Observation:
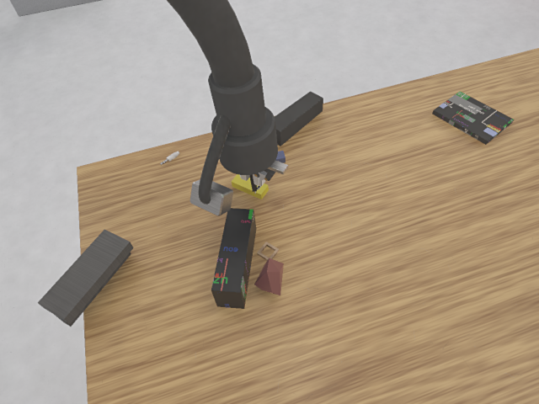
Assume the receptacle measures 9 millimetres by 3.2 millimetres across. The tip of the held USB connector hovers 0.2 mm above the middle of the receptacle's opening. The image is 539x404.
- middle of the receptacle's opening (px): (258, 187)
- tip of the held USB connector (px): (255, 191)
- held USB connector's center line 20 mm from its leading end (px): (253, 182)
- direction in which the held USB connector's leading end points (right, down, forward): [0.09, 0.60, 0.80]
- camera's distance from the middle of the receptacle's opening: 57.3 cm
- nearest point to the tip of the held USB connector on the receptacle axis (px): (258, 187)
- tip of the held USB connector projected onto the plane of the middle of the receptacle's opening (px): (255, 191)
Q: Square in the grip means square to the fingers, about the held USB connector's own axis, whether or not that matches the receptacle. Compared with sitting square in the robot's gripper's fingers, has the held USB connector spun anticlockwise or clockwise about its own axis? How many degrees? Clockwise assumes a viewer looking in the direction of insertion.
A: Can't tell exactly from this view: probably between 26° anticlockwise and 78° anticlockwise. A closer look or another angle would help.
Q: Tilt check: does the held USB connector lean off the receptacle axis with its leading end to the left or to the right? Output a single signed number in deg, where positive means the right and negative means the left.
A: 2
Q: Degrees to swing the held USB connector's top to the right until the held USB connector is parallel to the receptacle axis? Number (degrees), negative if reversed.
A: 2
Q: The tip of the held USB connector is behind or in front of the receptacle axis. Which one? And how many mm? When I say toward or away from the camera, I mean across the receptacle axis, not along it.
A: 6.5 mm in front
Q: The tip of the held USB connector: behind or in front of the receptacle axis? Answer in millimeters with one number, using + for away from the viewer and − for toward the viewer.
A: -6.5
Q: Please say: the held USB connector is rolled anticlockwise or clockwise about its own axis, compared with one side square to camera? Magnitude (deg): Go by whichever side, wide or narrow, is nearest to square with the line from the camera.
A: Can't tell exactly from this view: somewhere between 54° clockwise and 1° clockwise. I'd look again from closer, or from another side.
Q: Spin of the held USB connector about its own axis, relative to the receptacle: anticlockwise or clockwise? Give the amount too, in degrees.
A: Unclear from this view: probably between 10° anticlockwise and 62° anticlockwise. I'd look again from closer, or from another side.
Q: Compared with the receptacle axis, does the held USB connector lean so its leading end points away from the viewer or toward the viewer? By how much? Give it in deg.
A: 1° away
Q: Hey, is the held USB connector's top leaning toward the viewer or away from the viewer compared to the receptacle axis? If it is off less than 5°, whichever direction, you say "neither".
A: neither
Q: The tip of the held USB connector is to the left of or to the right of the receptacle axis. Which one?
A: left
